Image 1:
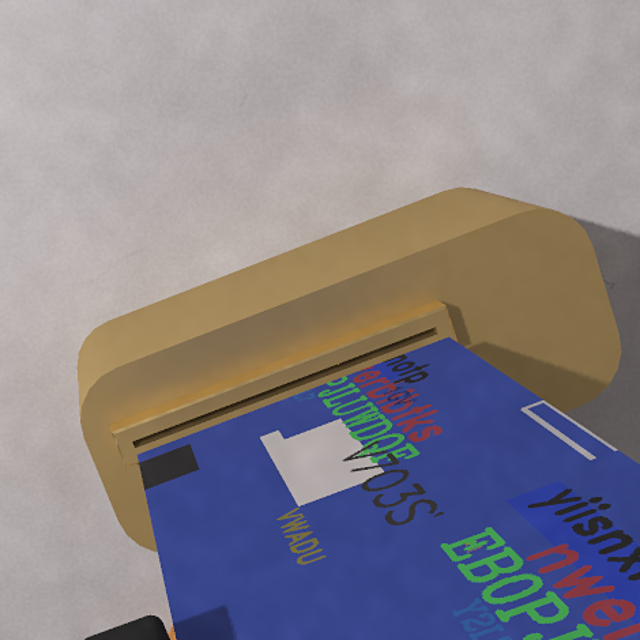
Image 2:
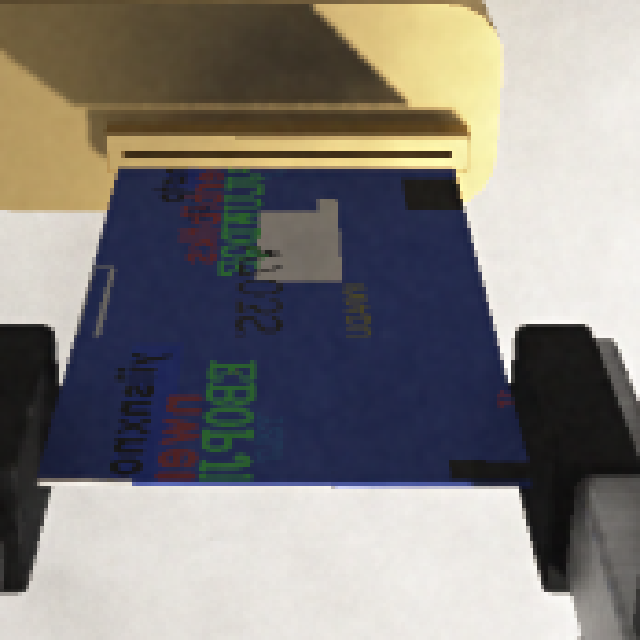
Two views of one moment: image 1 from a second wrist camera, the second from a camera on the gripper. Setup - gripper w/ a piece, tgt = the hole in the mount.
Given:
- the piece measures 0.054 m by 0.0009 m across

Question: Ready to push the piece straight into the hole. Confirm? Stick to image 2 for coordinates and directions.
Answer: Yes. It's lined up and straight, so guide it straight in.

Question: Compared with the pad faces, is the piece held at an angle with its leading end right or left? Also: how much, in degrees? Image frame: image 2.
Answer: 0°
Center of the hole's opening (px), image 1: (283, 388)
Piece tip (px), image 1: (291, 398)
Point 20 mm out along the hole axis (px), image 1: (310, 425)
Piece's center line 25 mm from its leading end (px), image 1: (329, 449)
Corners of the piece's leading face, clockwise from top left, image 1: (144, 451), (440, 339), (442, 344), (146, 456)
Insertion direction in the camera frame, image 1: [0.00, -0.21, 0.98]
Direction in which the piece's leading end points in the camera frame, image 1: [-0.01, -0.21, 0.98]
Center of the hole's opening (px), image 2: (287, 154)
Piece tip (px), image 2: (286, 169)
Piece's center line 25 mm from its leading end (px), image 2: (286, 237)
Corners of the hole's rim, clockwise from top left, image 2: (128, 150), (446, 150), (446, 157), (128, 157)
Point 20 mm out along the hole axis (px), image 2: (287, 205)
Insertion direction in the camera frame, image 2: [0.00, -0.47, 0.88]
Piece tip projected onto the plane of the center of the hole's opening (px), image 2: (286, 154)
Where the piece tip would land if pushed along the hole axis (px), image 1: (284, 387)
